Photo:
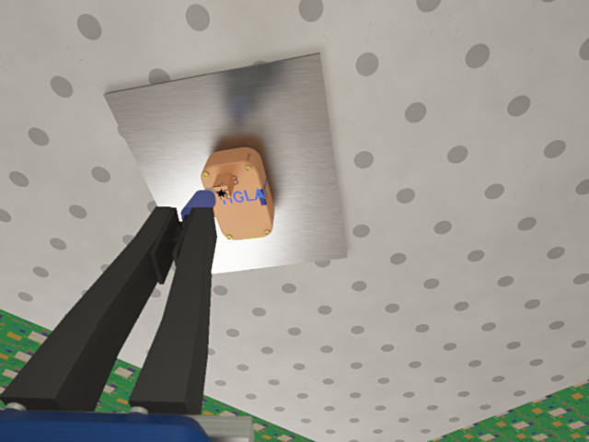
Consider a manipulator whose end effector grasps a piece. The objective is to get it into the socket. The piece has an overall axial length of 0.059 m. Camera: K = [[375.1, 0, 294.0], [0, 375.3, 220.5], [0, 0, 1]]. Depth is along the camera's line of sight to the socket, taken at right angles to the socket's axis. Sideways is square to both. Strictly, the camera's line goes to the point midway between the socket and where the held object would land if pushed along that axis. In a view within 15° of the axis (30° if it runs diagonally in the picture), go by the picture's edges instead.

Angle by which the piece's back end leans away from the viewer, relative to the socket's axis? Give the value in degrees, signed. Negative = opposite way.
-7
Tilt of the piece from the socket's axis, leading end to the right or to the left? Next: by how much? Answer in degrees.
right, 7 degrees
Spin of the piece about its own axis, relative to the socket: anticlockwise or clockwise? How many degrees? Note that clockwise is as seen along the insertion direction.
Unclear from this view: probably between 27 degrees clockwise and 3 degrees anticlockwise. A closer look or another angle would help.
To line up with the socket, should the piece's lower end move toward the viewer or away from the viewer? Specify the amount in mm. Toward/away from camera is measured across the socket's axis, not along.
away, 4.9 mm
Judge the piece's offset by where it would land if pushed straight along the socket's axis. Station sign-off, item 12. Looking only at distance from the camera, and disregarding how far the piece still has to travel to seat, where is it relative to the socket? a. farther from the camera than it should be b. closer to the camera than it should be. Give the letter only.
b
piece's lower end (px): [211, 190]
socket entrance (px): [221, 193]
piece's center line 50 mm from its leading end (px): [183, 230]
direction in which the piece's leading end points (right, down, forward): [0.09, -0.47, 0.88]
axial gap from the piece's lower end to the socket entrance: 7.6 mm
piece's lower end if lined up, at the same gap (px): [219, 199]
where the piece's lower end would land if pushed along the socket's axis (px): [213, 183]
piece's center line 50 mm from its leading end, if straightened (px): [191, 242]
